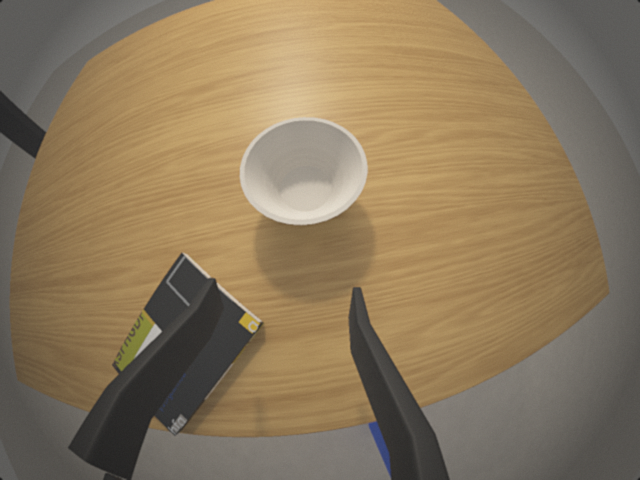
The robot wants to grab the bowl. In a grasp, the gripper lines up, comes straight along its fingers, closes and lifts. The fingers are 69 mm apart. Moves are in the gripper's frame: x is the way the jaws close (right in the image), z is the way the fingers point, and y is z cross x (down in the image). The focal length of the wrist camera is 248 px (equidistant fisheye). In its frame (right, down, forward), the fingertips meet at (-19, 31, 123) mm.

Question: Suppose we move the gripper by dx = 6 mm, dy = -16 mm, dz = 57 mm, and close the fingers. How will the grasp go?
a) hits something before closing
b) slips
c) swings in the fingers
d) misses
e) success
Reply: b

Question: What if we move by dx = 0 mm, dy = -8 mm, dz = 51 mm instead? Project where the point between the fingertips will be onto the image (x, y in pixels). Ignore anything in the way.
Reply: (294, 238)

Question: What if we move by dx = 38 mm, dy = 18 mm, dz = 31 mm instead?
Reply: (349, 290)

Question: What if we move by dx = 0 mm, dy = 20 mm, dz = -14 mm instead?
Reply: (281, 344)

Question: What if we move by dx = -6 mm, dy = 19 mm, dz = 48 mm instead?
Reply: (286, 273)

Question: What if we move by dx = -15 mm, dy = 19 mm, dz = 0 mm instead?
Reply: (258, 321)

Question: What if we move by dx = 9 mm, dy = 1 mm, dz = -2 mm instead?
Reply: (299, 305)

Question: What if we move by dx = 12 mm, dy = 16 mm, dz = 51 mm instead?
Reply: (311, 268)

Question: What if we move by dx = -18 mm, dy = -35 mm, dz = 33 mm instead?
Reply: (257, 209)
